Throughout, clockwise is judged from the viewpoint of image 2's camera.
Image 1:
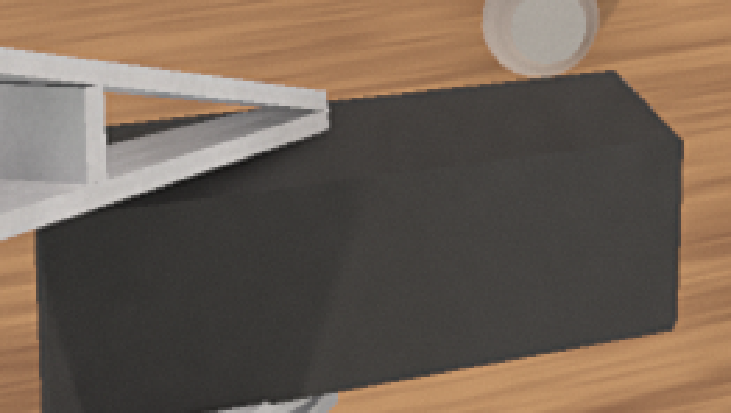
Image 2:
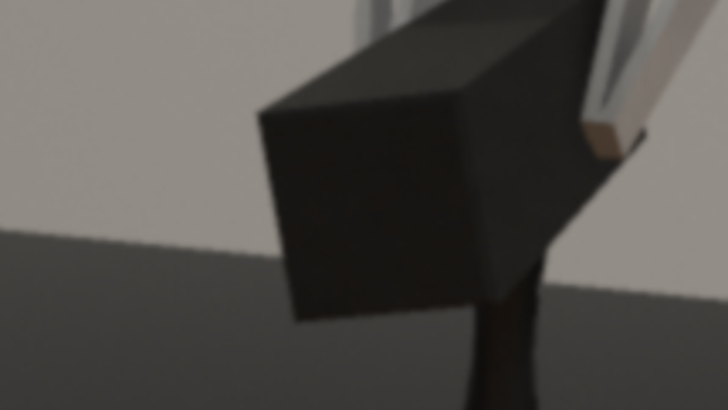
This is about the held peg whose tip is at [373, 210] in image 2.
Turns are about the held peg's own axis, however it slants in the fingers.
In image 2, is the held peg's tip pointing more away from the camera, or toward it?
toward
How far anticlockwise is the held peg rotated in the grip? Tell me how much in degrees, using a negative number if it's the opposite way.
+11
